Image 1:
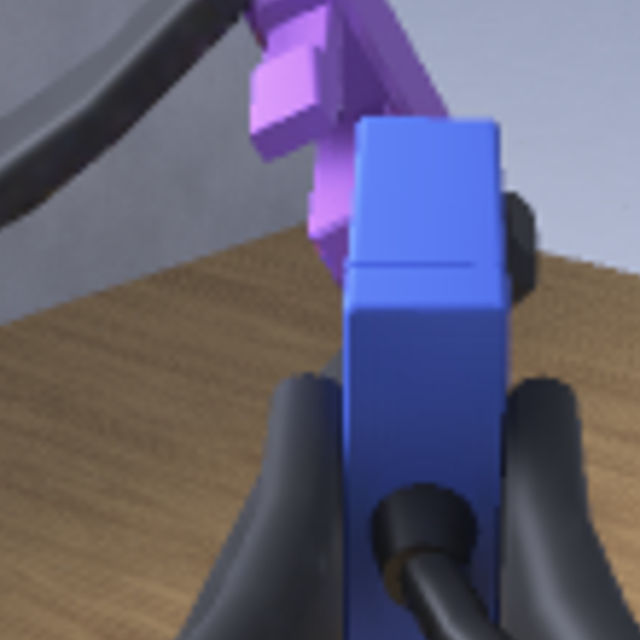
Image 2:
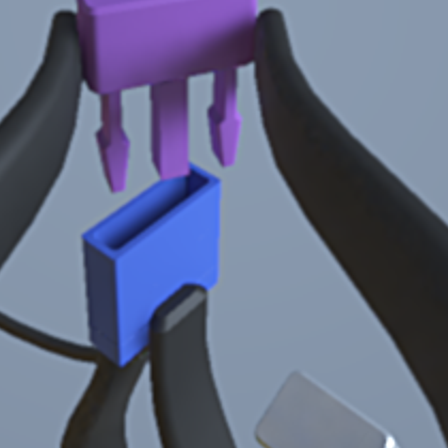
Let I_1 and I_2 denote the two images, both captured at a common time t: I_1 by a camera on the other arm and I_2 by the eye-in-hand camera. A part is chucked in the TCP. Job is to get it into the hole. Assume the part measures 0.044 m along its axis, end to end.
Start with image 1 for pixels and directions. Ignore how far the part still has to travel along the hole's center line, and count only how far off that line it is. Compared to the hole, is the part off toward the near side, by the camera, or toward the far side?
Toward the far side, 1.3 mm.
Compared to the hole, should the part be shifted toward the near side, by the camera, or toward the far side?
Toward the near side, 1.3 mm.
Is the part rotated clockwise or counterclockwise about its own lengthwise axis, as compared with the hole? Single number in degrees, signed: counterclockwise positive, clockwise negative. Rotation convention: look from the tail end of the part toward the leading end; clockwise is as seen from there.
-28.0
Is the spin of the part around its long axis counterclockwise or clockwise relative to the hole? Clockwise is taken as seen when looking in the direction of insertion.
clockwise
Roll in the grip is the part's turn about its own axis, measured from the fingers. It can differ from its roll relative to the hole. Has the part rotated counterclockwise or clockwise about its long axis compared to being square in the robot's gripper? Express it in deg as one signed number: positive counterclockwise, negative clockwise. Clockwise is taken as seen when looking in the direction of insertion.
18.6
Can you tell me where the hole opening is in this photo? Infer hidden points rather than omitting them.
[426, 314]
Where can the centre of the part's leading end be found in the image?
[358, 248]
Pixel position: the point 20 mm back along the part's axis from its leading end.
[365, 157]
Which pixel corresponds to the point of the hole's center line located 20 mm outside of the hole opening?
[427, 212]
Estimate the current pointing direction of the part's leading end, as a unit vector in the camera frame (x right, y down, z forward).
[0.01, 0.47, -0.88]
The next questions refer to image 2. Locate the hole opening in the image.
[154, 206]
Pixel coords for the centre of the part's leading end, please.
[169, 169]
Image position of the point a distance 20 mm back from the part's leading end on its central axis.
[169, 90]
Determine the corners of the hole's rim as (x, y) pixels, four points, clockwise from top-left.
[90, 235], [187, 166], [212, 180], [115, 252]
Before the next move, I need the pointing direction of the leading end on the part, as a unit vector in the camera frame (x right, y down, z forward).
[-0.01, 0.88, 0.47]
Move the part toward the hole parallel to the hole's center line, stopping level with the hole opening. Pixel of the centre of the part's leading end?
[170, 221]
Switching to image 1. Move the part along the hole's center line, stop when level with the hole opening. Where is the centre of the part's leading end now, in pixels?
[353, 325]
